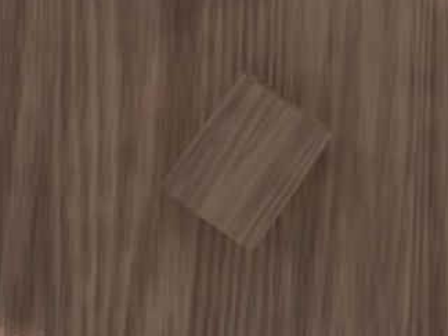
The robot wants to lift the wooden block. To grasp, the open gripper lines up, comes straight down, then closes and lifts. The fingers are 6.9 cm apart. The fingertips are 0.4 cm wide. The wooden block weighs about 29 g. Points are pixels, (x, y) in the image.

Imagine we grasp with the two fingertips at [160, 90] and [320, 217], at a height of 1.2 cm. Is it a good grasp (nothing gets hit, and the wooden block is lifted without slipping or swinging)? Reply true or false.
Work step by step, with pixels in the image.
Way in: clear.
The fingers overlap it by 1.9 cm from their tips.
Width at the pads: 3.5 cm
Once gripped, the pads press on it head-on.
Weight: about 29 g
Center of mass: [251, 157], 0.2 cm horizontally from the middle of where it's gripped
The pads can hold that.
Answer: true
